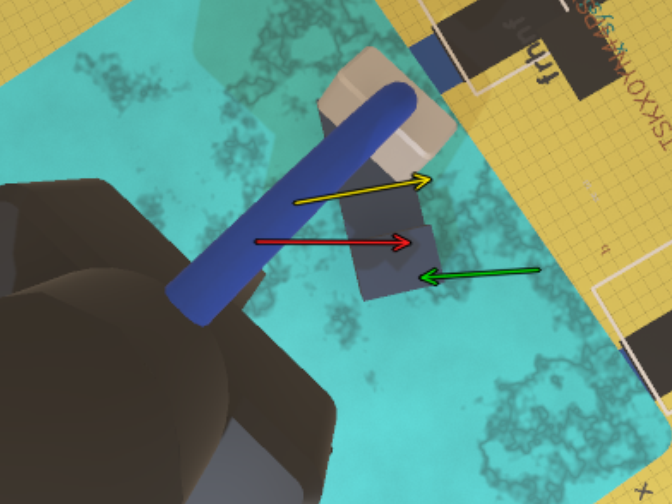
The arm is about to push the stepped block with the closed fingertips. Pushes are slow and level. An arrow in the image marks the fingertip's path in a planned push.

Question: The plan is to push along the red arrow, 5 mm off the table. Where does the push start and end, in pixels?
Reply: From [256, 241] to [408, 242]

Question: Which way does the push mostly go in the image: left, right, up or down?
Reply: right

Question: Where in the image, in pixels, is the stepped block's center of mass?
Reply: [381, 210]

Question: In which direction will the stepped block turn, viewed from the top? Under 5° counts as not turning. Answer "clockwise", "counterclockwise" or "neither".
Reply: counterclockwise
